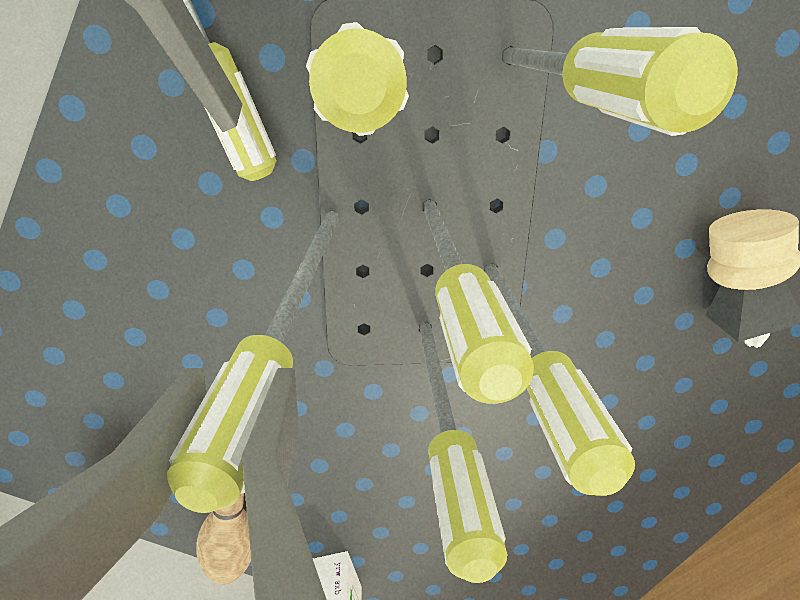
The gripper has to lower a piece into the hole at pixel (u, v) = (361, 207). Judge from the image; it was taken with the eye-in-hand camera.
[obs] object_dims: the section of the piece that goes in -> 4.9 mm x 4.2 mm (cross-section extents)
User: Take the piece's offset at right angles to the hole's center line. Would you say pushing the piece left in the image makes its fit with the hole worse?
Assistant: Yes
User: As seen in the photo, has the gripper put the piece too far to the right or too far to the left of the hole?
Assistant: It has put it too far to the left.
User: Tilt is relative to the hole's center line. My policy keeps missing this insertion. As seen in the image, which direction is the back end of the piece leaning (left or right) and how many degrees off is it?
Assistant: Left, 9 degrees
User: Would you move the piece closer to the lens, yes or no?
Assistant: Yes
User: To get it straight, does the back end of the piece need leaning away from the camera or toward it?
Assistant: Toward the camera
